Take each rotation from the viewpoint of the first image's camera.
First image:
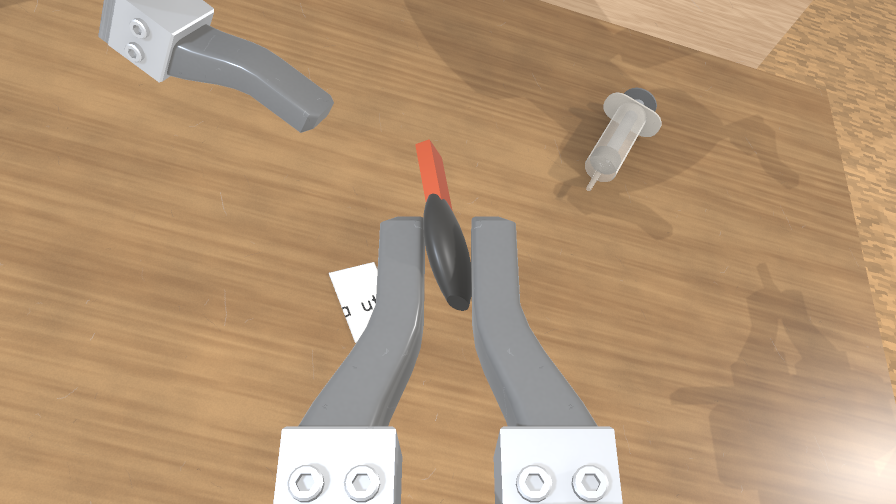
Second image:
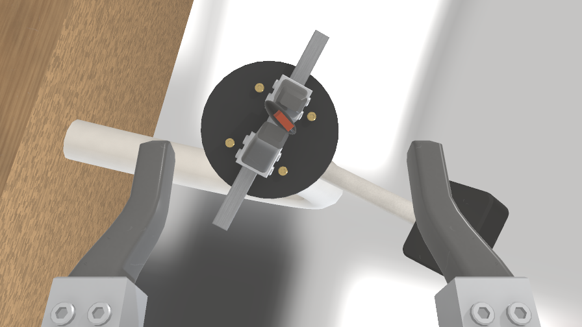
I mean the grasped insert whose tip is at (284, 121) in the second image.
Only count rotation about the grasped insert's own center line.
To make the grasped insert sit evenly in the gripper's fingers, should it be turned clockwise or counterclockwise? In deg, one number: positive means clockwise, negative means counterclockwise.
+19

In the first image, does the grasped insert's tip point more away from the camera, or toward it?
Away
